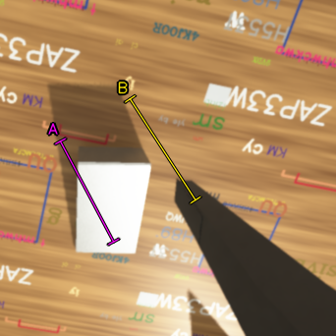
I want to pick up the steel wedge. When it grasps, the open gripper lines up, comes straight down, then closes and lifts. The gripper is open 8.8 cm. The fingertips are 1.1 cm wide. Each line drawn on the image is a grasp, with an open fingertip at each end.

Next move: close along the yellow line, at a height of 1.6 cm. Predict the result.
The fingers miss it, and close on air.
